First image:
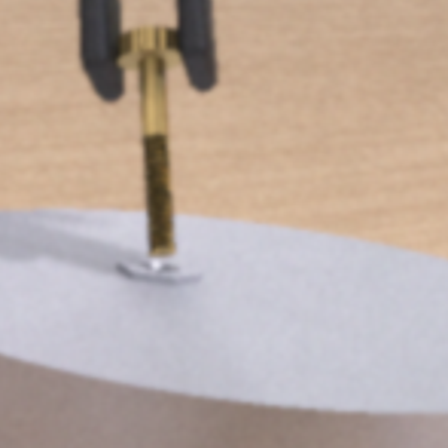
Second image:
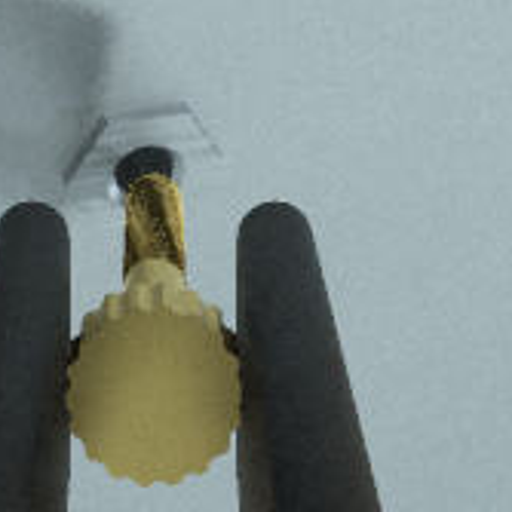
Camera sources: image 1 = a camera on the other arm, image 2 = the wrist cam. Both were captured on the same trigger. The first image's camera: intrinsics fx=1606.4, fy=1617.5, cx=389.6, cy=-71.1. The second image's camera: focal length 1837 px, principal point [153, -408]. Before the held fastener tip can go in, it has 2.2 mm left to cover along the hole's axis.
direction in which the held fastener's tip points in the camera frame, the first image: [0.11, 0.91, -0.41]
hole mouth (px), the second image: [146, 177]
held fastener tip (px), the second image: [154, 200]
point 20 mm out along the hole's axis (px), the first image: [176, 148]
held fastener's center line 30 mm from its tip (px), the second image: [154, 341]

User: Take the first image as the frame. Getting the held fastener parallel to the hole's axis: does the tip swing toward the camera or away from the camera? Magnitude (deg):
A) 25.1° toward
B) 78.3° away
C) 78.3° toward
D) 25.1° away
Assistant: D
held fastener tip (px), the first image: [162, 254]
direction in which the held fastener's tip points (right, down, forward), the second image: [0.00, 0.00, 1.00]
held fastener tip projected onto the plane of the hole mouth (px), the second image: [148, 183]
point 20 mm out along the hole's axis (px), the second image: [206, 349]
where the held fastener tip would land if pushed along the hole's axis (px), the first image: [160, 268]
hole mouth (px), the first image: [159, 267]
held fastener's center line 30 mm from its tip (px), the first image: [152, 85]

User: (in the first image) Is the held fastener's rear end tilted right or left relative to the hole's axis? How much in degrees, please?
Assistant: left, 11.2°

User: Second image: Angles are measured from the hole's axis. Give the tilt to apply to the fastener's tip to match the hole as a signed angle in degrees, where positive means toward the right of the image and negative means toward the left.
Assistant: -6.2°

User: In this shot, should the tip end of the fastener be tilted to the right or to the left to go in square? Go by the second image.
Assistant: It should be tilted to the left.
